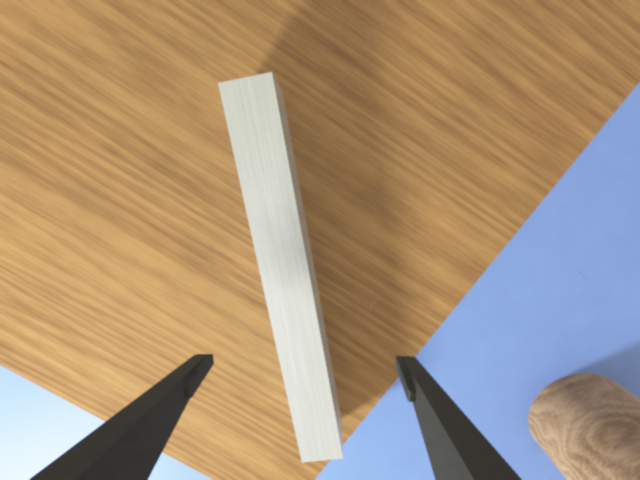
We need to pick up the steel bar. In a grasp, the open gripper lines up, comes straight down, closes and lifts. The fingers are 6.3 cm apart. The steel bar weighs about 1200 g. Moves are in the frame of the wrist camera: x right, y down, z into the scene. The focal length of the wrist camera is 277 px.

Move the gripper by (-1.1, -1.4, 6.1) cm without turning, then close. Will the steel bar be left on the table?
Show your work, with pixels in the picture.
Open fingertips: (235, 288) and (345, 288)
Their height above the table: 1.7 cm
Way in: clear.
The fingers overlap it by 1.1 cm from their tips.
Width at the pads: 2.5 cm
Once gripped, the pads press on it about 10° from head-on.
Weight: about 1200 g
Center of mass: (292, 285), 0.1 cm horizontally from the middle of where it's gripped
The pads can hold that.
Answer: No.
